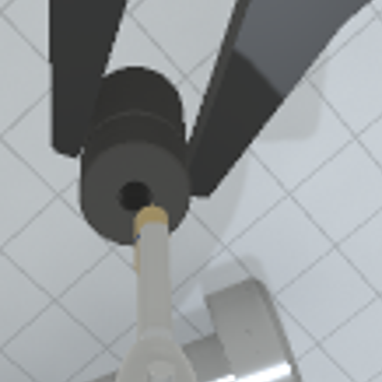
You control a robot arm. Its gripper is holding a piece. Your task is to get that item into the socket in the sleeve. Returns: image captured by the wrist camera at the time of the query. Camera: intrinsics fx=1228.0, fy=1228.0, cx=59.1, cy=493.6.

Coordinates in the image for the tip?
(151, 220)
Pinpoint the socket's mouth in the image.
(134, 196)
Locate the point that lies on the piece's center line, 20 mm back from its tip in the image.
(153, 295)
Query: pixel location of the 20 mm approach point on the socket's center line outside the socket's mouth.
(135, 260)
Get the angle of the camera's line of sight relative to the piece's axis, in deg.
27
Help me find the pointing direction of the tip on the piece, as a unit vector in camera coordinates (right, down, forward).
[0.05, -0.63, 0.77]
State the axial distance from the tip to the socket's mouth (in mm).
21.4
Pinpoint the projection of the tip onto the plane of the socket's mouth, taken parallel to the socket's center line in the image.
(149, 154)
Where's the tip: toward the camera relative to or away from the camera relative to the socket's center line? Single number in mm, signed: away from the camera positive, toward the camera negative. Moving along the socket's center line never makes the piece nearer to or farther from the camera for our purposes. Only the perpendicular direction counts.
-6.7
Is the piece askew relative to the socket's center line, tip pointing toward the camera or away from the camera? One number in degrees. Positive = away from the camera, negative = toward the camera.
0
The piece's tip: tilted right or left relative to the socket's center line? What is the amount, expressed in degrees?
0°
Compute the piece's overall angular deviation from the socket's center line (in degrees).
0
